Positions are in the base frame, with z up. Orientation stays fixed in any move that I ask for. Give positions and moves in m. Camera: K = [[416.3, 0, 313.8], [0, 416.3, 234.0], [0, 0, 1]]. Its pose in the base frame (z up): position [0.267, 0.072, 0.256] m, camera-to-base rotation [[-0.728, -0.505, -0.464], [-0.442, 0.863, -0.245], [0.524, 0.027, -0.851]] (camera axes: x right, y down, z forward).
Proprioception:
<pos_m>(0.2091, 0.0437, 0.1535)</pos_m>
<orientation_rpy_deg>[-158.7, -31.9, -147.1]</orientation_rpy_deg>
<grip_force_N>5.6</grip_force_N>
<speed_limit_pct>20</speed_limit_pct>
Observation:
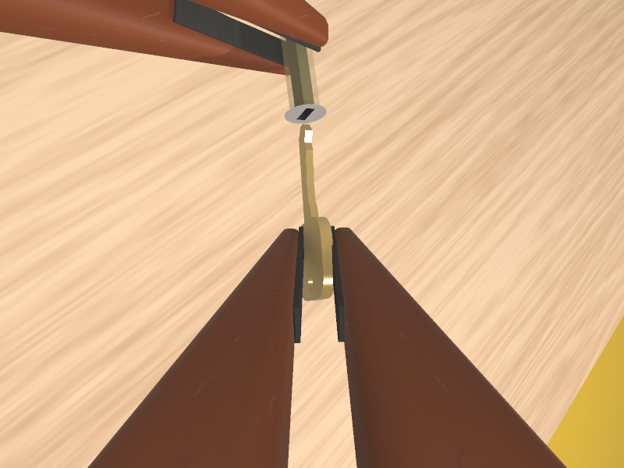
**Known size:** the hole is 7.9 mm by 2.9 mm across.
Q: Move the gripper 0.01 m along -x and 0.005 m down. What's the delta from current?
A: (-0.0100, 0.0000, -0.0050)

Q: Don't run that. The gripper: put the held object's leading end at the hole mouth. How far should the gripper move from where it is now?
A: (0.0004, -0.0051, -0.0035)
